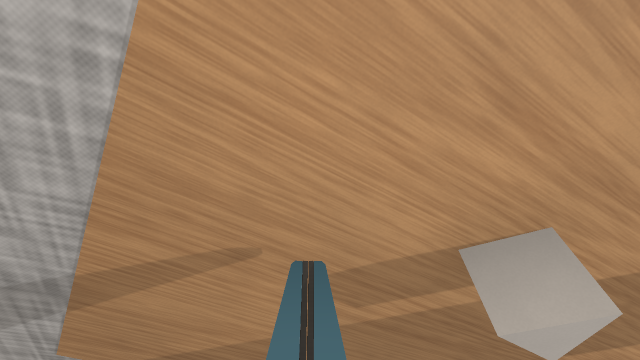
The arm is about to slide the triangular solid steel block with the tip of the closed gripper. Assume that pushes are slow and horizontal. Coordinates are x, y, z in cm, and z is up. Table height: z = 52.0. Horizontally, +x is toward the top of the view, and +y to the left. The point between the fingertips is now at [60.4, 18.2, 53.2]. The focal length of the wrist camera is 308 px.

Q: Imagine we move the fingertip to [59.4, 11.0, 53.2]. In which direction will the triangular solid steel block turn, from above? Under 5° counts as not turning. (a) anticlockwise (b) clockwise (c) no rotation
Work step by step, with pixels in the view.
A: The push goes from [308, 263] to [505, 278].
In the view, it goes mostly right.
The center of mass is at [527, 291]. Projected to the push's height, it's at [520, 278].
The push's line passes through the center of mass.
Pushing right, through the center of mass, slides it with almost no turn.
Answer: c

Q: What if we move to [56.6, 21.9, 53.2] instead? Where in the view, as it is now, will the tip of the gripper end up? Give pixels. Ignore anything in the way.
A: [223, 321]

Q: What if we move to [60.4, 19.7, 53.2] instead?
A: [264, 264]

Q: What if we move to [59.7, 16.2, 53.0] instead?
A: [362, 271]

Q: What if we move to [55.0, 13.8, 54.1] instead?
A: [411, 357]
